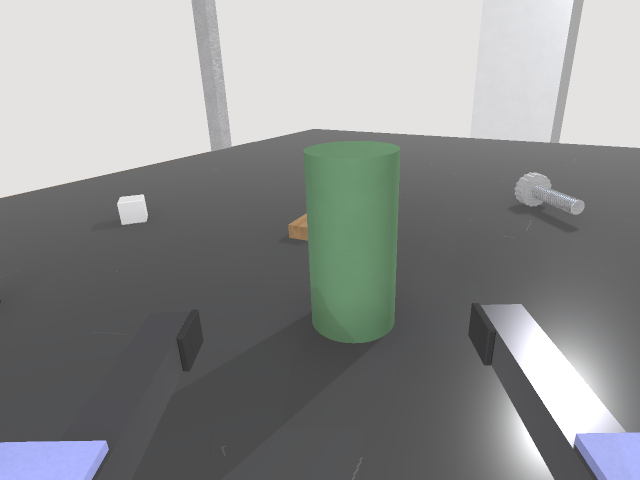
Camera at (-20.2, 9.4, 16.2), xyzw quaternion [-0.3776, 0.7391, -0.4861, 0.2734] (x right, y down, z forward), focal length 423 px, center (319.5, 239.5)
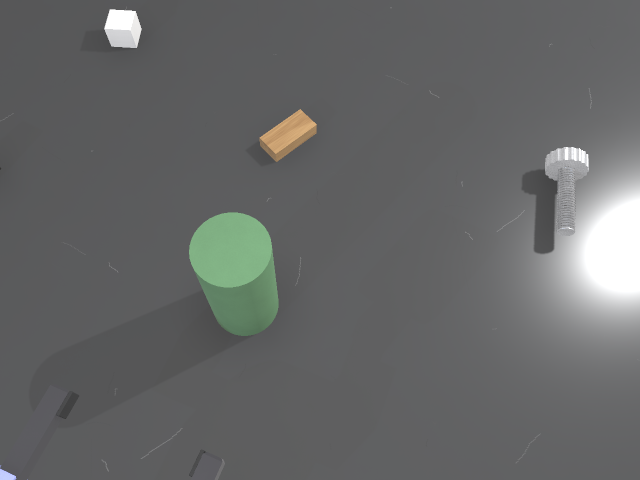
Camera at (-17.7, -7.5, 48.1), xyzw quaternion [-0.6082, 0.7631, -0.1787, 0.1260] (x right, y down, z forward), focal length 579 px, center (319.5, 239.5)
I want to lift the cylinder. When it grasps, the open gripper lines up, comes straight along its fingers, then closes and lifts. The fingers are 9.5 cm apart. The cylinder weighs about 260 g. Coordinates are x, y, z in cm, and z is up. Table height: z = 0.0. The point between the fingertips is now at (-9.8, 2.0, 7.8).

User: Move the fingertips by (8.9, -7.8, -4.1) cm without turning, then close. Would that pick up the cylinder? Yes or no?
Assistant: Yes

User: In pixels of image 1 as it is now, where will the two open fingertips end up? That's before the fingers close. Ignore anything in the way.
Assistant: (278, 276) and (425, 272)

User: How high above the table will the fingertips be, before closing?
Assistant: 3.7 cm

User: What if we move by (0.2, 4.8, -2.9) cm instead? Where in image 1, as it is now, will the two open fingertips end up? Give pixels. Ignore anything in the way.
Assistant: (71, 447) and (360, 442)

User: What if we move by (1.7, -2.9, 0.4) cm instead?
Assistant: (251, 274) and (480, 268)

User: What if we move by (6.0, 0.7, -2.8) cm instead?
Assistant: (152, 323) and (349, 318)

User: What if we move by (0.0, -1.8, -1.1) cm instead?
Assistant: (250, 333) and (496, 328)
